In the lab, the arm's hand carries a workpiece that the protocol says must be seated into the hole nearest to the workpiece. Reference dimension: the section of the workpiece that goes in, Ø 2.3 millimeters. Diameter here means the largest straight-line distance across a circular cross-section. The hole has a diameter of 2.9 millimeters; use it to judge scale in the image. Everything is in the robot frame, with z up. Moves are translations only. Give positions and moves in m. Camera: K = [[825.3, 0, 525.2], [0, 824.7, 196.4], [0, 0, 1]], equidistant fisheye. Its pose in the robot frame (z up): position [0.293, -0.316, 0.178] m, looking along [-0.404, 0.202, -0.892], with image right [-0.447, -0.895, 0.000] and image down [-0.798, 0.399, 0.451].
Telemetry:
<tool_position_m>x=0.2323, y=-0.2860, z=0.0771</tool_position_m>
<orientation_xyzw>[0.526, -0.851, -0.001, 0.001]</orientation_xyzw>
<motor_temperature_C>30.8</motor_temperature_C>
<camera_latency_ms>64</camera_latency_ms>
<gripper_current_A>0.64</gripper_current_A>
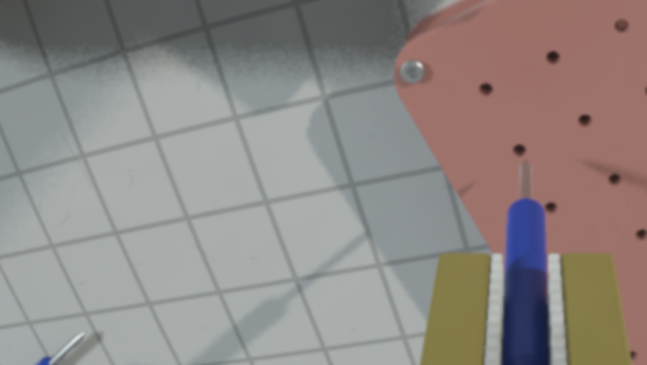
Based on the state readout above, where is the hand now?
x=0.2323, y=-0.2860, z=0.0771
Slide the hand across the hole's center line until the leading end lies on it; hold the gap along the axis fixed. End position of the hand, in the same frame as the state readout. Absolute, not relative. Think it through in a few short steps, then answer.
Now at x=0.2323, y=-0.2860, z=0.0771
Move by x=-0.0008, y=0.0020, z=0.0000
x: 0.2323 - 0.0008 = 0.2315
y: -0.2860 + 0.0020 = -0.2840
z: 0.0771 + 0.0000 = 0.0771
Final answer: x=0.2315, y=-0.2840, z=0.0771
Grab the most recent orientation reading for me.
[0.526, -0.851, -0.001, 0.001]
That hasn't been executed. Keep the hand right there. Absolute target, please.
x=0.2323, y=-0.2860, z=0.0771
